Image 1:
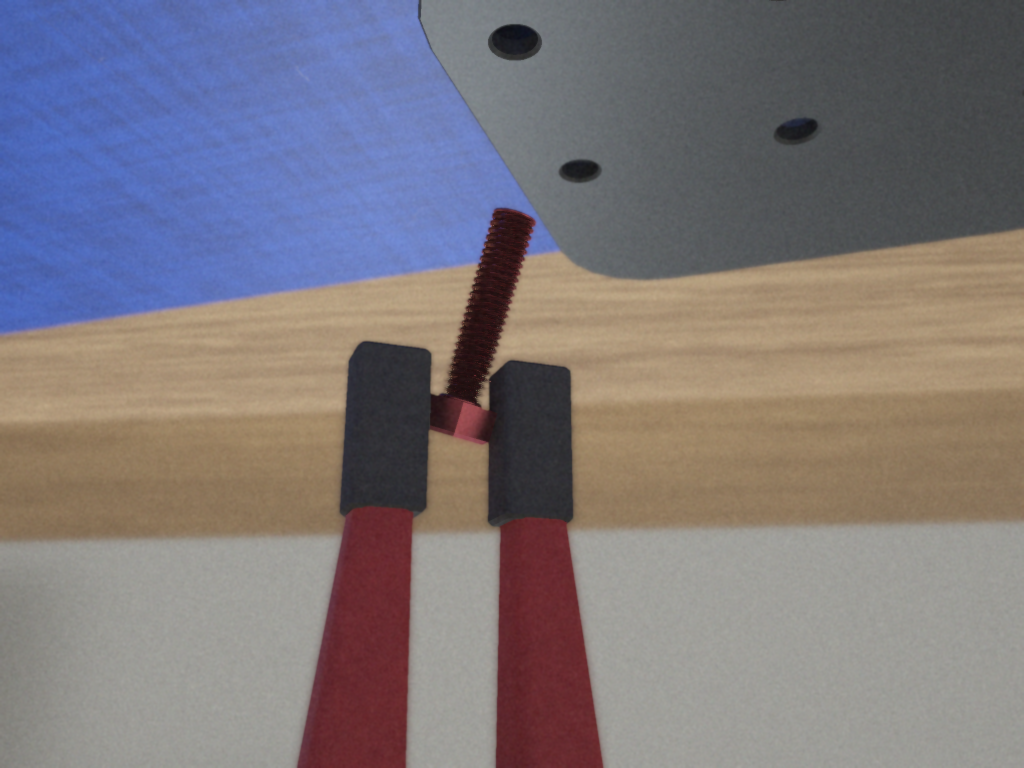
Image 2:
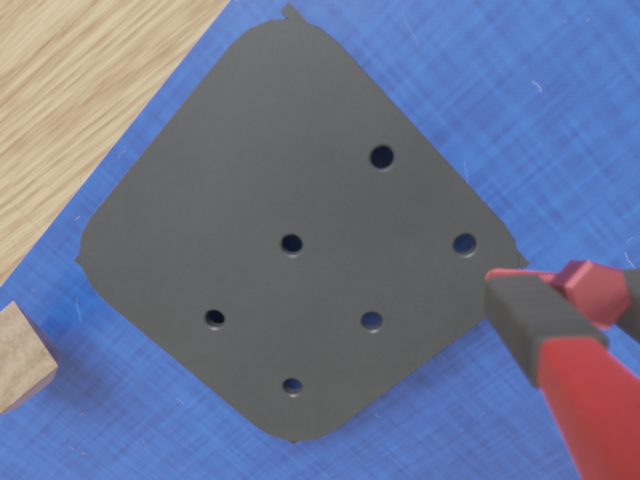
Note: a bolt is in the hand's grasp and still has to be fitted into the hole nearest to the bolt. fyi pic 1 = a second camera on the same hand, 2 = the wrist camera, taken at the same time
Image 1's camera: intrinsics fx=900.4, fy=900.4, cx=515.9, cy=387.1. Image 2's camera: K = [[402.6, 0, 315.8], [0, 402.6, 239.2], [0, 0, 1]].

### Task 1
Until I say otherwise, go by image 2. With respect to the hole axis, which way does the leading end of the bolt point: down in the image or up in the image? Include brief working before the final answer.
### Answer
Leading end at [497, 281]
20 mm back along its center line: [557, 289]
If it were straight, that would be at [537, 328]
The difference has a component of 36.0 px up in the image
At about 5.31 px/mm, that's 36.0 / 5.31 = 6.8 mm
Its back end leans asin(6.8 / 20) = 20° that way, so its leading end points down in the image
Answer: down
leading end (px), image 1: [515, 215]
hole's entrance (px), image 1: [514, 42]
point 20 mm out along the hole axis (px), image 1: [514, 169]
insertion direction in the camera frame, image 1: [0.00, -0.95, 0.32]
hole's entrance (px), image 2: [465, 245]
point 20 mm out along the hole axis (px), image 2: [488, 272]
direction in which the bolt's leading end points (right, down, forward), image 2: [-0.07, 0.03, 1.00]
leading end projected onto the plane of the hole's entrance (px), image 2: [464, 243]
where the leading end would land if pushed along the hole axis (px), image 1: [515, 45]
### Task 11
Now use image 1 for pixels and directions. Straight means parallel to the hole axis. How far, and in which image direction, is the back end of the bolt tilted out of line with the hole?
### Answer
16° to the left
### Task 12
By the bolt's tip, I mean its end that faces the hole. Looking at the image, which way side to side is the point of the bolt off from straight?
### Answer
Right
